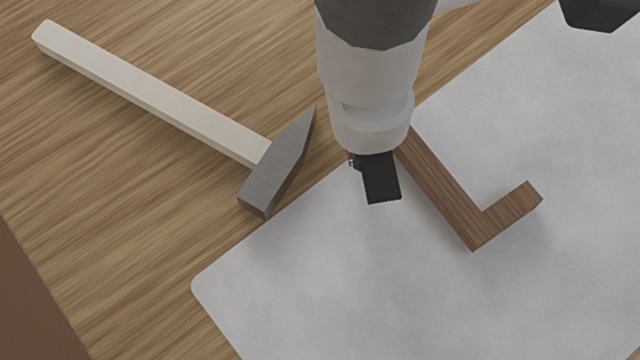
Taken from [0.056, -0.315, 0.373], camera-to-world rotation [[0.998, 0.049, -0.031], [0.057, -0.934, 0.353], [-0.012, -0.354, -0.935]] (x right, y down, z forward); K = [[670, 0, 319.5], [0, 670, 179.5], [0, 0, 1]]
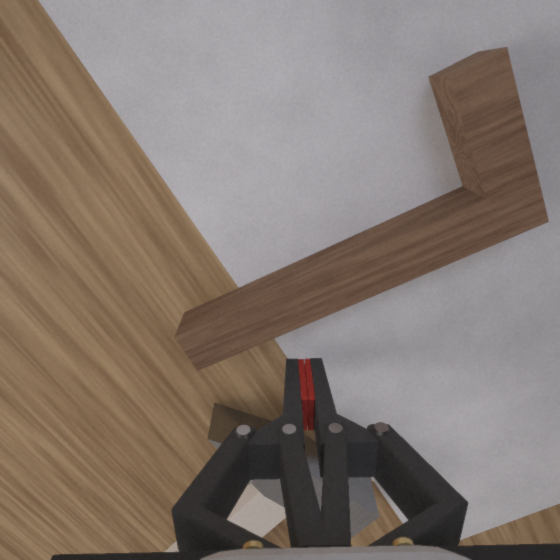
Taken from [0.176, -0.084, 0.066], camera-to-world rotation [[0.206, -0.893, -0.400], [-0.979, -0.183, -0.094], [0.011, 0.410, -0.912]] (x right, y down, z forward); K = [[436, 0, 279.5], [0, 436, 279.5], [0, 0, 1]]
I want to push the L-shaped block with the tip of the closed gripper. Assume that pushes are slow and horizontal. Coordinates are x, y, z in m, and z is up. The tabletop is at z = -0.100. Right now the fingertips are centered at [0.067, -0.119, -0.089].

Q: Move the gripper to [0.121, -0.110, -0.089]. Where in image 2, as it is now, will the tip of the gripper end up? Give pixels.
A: [311, 255]

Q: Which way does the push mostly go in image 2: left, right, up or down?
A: up

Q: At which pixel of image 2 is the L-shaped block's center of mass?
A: [375, 241]

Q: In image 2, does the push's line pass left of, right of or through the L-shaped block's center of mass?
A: Left of it

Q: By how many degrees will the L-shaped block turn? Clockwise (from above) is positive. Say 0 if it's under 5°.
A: 23

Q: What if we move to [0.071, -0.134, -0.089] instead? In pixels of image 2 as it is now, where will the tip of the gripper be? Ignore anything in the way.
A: [338, 372]
